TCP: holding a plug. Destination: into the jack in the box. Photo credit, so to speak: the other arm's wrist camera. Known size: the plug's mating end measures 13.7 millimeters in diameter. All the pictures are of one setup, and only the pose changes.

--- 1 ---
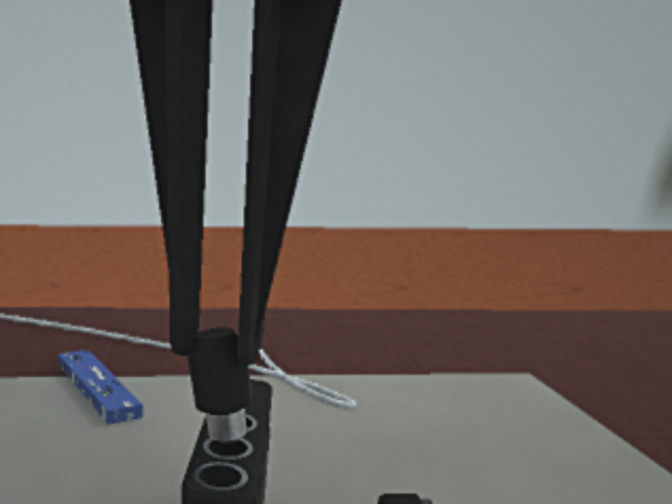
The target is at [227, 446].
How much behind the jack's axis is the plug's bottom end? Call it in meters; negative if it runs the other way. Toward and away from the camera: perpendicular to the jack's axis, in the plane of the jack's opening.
0.002
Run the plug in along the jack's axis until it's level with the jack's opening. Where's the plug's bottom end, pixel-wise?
[228, 444]

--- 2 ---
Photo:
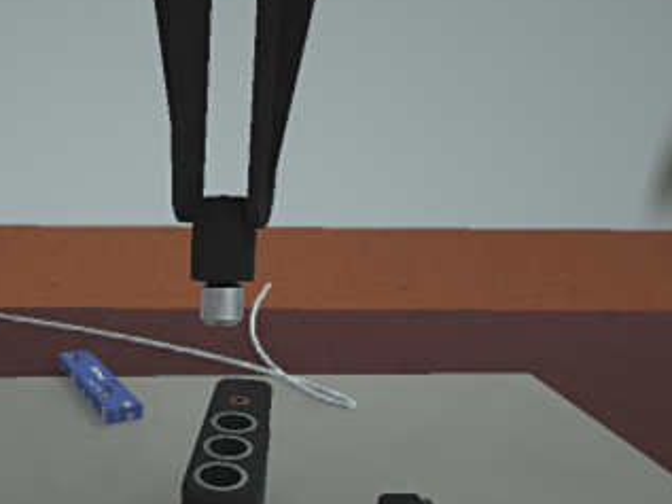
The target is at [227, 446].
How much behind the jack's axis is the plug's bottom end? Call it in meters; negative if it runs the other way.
-0.003
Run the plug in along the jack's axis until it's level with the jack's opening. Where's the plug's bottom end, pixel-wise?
[215, 450]

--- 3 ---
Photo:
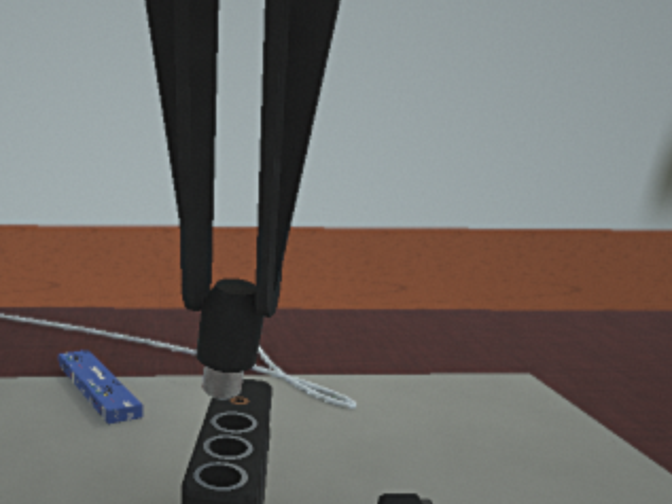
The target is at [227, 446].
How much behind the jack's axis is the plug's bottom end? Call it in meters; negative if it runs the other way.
0.001
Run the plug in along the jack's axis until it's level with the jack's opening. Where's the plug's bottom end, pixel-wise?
[218, 445]

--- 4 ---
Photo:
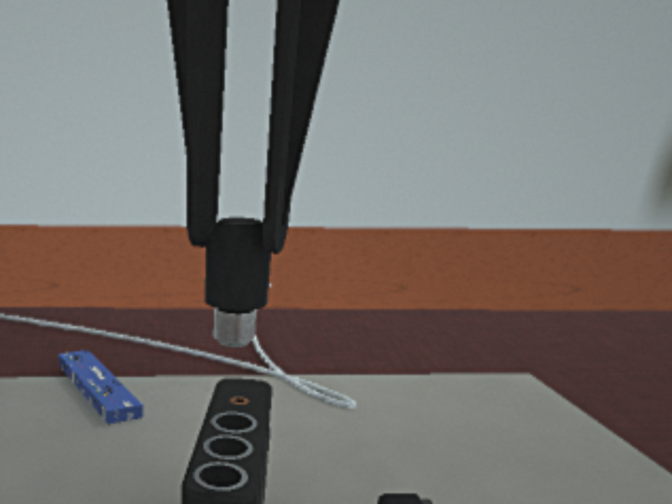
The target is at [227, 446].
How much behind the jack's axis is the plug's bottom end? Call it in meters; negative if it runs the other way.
0.000
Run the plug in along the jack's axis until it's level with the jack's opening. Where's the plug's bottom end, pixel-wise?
[227, 446]

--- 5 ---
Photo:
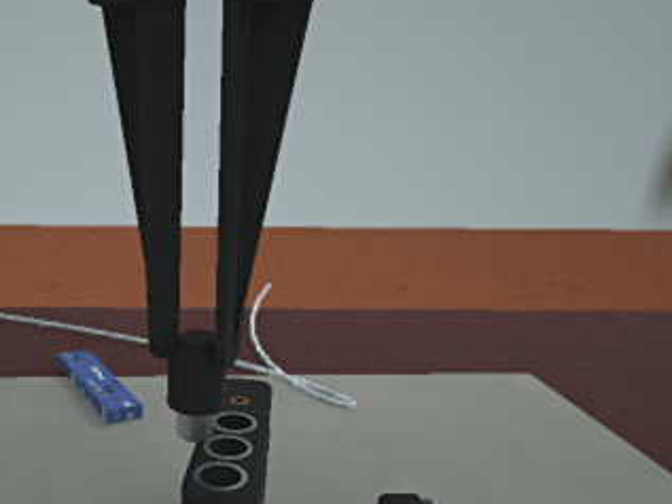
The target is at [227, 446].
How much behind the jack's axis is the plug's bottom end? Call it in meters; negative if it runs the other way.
0.007
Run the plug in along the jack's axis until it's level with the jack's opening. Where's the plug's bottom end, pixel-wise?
[193, 436]

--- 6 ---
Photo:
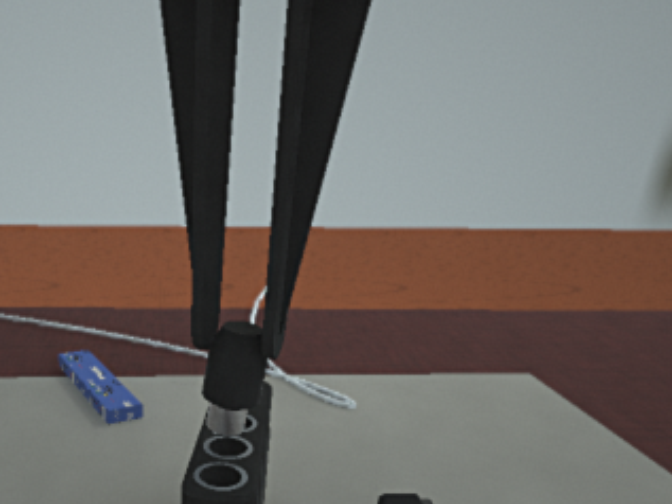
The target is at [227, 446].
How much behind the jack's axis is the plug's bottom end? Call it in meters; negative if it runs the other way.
0.001
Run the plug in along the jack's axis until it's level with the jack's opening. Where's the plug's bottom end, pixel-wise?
[223, 444]

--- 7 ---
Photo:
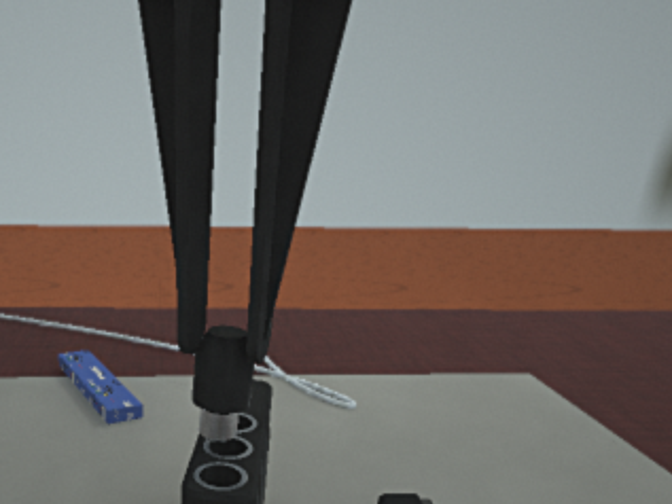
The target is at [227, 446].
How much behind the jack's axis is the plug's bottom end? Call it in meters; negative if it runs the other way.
0.001
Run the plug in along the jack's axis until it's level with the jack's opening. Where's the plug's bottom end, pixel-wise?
[216, 445]

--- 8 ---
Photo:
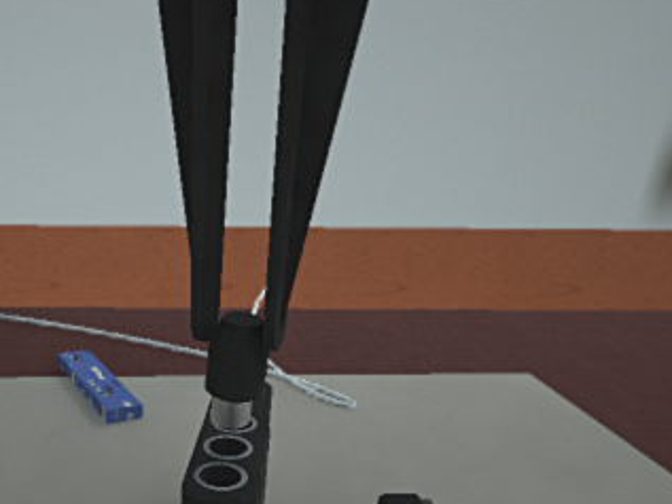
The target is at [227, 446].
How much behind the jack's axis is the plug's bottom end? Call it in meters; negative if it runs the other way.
0.000
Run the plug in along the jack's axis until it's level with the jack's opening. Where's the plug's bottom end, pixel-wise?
[227, 446]
